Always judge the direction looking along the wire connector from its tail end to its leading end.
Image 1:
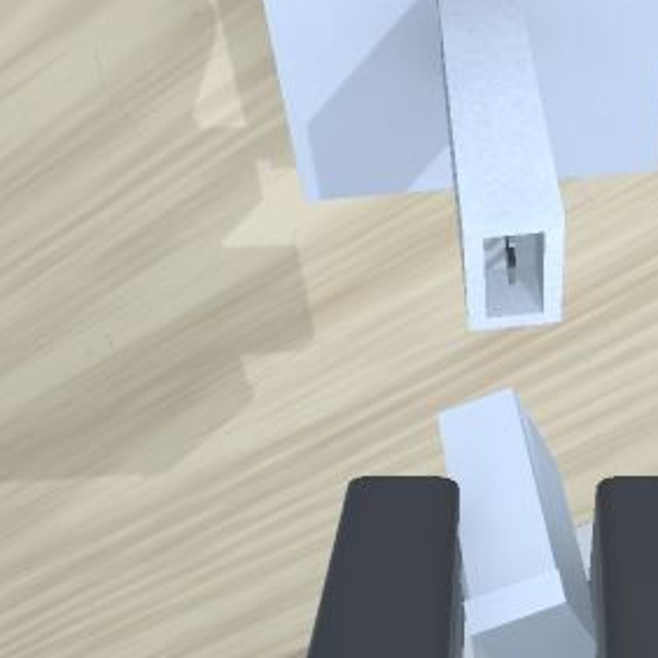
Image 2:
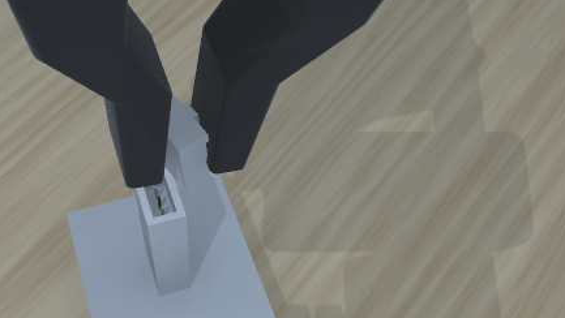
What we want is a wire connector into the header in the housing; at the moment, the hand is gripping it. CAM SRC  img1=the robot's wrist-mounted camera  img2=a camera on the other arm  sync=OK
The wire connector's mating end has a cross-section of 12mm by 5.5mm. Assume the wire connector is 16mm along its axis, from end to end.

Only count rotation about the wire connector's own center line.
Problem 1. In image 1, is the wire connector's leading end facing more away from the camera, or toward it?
away

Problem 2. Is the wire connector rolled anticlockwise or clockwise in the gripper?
anticlockwise
